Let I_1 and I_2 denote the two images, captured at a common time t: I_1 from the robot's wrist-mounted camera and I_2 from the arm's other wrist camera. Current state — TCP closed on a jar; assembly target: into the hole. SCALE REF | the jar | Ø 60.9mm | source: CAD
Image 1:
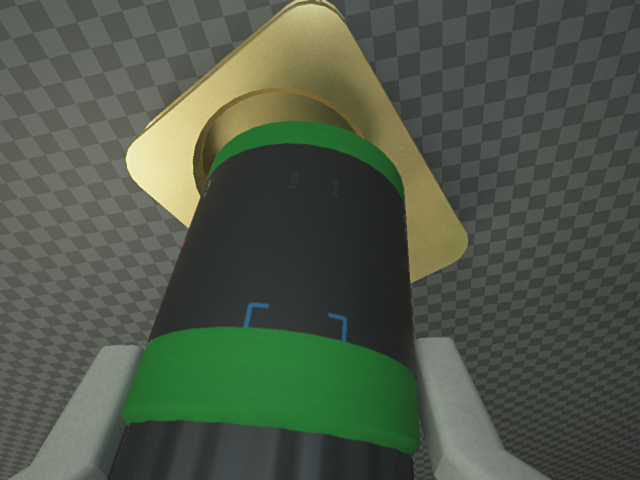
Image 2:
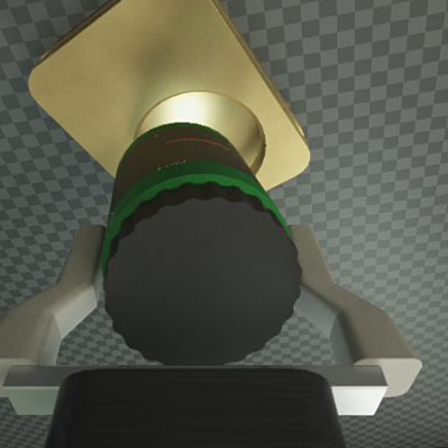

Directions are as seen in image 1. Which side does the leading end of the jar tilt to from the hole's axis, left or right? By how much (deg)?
5° right
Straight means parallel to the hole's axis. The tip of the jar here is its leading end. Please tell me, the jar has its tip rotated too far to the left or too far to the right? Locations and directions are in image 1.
Too far to the right.
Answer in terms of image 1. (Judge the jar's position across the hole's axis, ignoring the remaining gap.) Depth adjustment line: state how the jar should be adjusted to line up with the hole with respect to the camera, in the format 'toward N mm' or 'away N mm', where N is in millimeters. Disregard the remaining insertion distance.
away 5.9 mm
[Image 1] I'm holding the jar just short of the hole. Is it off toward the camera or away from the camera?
It's off toward the camera.
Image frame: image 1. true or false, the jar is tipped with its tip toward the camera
true
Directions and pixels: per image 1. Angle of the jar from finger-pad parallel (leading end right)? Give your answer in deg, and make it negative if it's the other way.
+7
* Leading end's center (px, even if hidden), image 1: [307, 195]
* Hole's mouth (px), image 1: [284, 179]
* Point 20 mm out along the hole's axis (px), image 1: [281, 209]
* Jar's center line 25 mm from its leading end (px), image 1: [297, 262]
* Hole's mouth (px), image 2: [199, 150]
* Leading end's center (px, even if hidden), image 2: [181, 184]
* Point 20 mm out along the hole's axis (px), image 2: [199, 175]
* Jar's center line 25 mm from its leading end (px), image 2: [186, 206]
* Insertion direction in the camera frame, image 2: [0.00, -0.58, 0.81]
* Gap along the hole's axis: 20.2 mm
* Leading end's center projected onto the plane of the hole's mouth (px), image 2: [182, 159]
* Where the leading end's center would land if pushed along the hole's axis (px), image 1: [307, 166]
